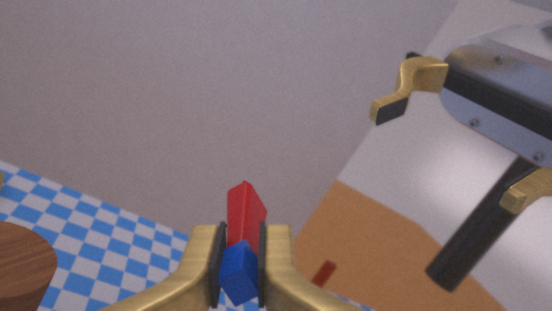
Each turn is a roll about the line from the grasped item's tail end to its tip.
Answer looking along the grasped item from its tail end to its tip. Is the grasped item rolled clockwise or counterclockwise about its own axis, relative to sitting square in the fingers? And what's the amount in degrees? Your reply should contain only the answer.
counterclockwise, 28°
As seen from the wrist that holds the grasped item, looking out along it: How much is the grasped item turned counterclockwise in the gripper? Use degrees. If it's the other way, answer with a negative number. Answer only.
28
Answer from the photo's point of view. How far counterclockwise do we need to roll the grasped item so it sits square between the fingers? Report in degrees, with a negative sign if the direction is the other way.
-28
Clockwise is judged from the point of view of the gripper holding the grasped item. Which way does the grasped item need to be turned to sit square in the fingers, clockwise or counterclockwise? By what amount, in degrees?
clockwise, 28°
